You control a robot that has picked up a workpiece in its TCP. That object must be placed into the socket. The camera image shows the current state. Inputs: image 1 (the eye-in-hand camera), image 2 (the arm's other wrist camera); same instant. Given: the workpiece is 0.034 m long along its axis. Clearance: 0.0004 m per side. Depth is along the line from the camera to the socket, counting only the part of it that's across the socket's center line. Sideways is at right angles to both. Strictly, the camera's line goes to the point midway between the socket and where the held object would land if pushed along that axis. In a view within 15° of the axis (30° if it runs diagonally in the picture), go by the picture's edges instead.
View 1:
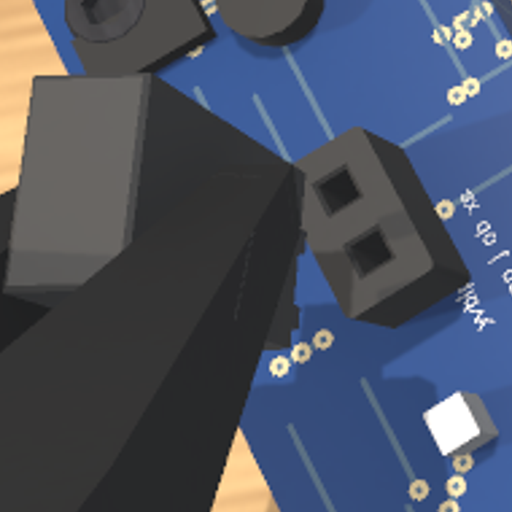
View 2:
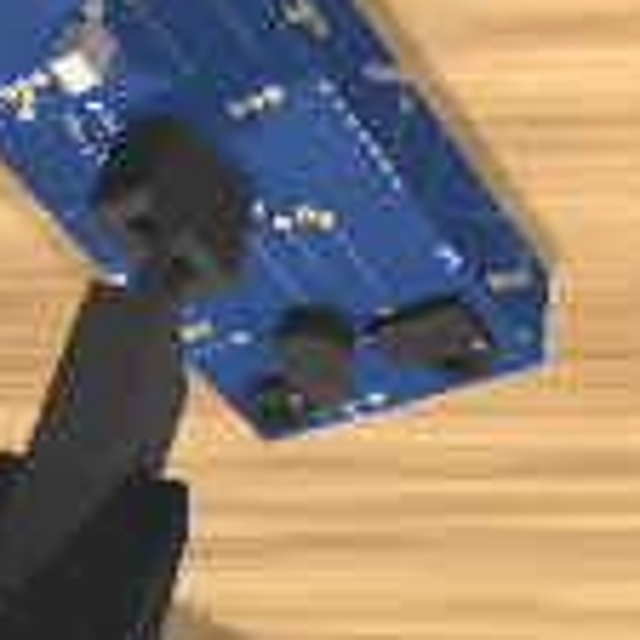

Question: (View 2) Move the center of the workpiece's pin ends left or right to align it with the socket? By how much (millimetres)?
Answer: 0.9 mm left
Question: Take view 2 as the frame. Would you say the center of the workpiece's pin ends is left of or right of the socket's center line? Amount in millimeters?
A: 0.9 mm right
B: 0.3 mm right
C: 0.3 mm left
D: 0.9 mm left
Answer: A
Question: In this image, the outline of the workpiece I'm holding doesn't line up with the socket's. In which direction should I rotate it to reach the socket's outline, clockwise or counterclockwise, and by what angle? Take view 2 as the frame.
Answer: Counterclockwise, 30°.
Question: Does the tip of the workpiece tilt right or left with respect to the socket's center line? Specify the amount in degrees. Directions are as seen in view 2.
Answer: 3 degrees right
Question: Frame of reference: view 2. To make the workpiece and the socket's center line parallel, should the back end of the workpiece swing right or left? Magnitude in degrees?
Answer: 3 degrees right
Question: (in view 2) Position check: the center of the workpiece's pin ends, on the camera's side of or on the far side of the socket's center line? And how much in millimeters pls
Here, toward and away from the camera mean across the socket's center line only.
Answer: 5.0 mm to the camera's side
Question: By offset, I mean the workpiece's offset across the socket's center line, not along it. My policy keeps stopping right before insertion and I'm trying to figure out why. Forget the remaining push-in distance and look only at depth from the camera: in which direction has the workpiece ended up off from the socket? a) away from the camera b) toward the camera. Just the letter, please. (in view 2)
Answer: b
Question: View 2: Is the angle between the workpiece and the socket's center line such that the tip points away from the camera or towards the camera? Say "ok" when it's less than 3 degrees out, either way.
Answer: towards
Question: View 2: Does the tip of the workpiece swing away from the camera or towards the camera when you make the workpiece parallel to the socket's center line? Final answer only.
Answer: away
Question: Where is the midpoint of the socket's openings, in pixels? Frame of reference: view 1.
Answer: (353, 220)
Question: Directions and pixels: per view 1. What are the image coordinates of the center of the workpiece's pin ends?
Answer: (291, 280)
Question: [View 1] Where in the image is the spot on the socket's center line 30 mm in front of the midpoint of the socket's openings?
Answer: (161, 150)
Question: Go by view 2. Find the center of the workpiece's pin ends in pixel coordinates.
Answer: (172, 251)
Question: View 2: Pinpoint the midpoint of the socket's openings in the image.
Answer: (160, 250)
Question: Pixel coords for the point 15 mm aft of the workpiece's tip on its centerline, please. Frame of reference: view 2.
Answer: (115, 410)
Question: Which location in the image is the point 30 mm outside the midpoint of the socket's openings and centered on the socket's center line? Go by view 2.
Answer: (68, 567)
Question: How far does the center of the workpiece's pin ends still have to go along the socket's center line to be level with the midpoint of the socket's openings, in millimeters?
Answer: 4.2 mm
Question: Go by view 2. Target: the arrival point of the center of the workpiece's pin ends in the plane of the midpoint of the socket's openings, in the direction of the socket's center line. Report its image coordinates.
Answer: (184, 212)
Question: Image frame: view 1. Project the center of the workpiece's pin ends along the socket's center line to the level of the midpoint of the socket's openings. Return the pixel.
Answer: (314, 286)
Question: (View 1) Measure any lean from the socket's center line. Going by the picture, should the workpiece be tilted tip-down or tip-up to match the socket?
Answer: tip-up
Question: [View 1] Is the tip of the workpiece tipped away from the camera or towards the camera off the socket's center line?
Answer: away
